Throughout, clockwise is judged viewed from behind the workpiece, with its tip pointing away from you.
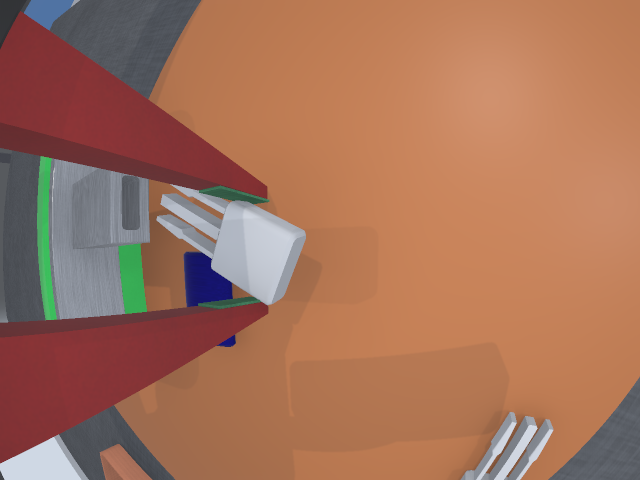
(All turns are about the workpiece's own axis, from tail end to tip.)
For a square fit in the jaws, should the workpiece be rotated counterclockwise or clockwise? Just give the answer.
clockwise
